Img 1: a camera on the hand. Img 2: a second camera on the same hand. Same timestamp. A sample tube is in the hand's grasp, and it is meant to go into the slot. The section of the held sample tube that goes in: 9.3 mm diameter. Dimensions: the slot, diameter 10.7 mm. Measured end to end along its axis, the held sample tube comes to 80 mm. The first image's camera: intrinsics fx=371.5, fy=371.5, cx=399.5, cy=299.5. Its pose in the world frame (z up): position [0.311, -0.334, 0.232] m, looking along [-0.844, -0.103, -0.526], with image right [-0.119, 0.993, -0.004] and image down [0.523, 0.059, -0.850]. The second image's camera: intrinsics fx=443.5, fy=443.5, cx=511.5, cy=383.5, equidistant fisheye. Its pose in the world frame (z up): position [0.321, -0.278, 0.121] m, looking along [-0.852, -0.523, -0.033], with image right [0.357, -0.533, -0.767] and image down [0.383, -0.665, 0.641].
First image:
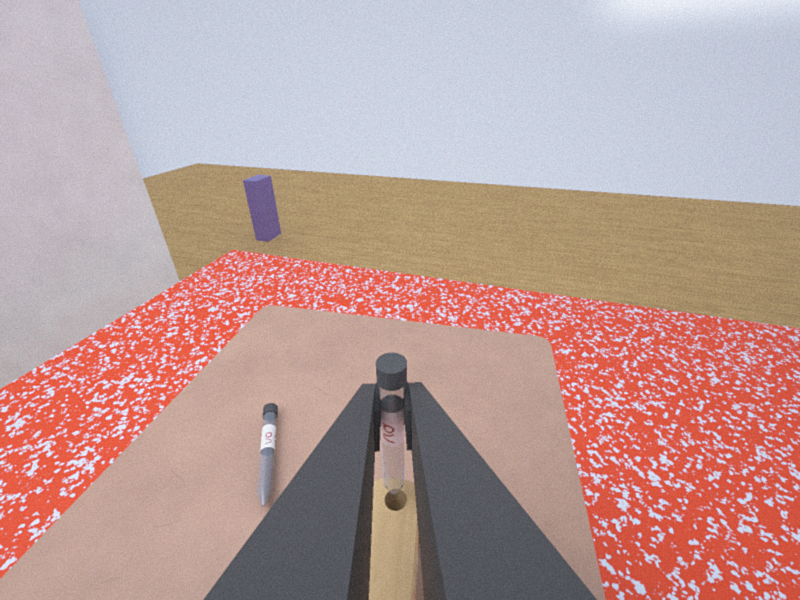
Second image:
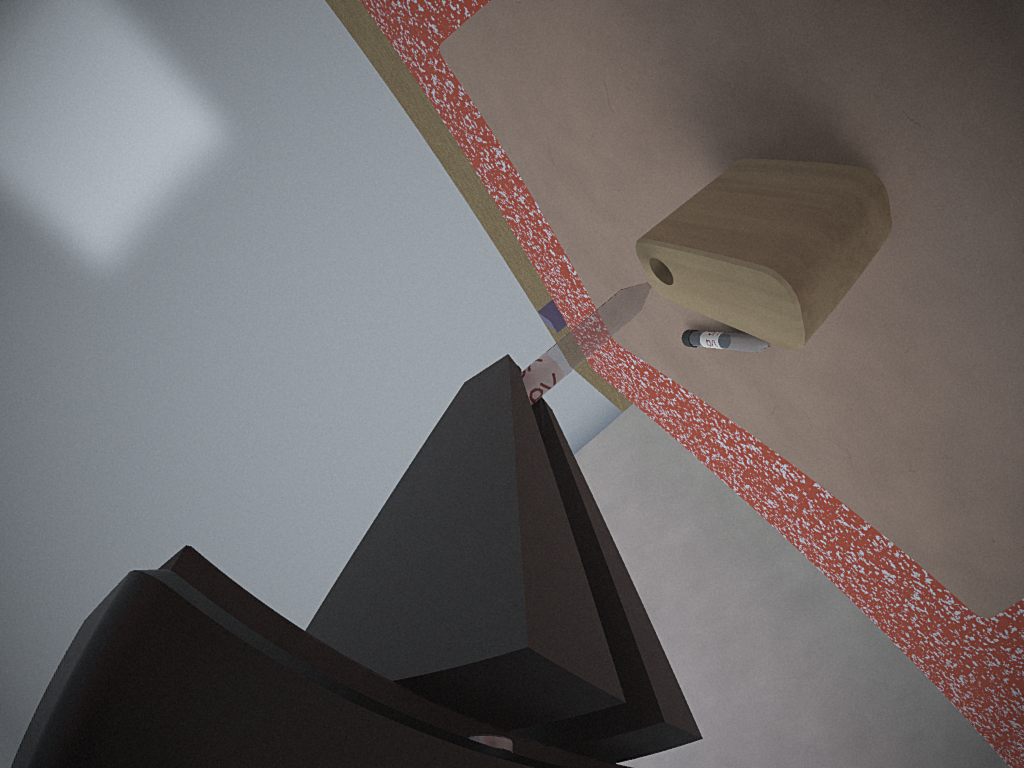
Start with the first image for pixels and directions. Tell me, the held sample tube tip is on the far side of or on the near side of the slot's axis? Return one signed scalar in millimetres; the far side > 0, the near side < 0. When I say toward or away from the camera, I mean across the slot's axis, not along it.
0

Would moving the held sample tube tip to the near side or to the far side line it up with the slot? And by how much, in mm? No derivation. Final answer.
0 mm

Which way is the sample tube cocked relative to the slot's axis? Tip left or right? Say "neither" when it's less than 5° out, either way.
neither

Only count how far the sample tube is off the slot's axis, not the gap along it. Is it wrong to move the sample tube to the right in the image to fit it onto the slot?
No

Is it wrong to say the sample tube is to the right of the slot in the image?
Yes
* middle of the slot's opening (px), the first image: [395, 499]
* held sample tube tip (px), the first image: [394, 492]
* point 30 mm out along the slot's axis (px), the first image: [394, 460]
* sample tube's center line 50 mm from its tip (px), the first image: [392, 419]
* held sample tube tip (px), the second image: [648, 285]
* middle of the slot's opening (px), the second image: [661, 271]
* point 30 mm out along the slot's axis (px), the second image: [593, 329]
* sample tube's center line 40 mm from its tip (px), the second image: [553, 366]
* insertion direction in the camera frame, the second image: [0.77, -0.64, 0.03]
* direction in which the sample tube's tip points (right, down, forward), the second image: [0.77, -0.64, 0.03]
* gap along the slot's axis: 7 mm
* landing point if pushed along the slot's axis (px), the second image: [662, 273]
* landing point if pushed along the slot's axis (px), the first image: [394, 500]
